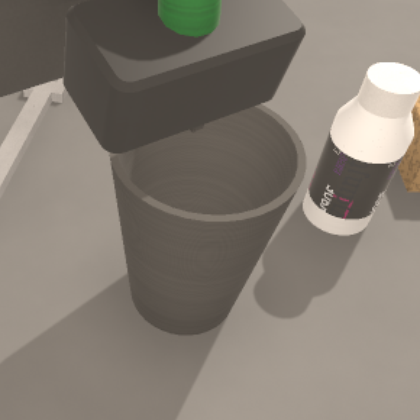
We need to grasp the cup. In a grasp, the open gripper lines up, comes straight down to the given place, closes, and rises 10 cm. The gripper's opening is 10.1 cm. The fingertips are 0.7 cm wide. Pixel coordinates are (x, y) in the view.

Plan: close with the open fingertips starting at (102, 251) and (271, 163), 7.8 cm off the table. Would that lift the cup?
Yes
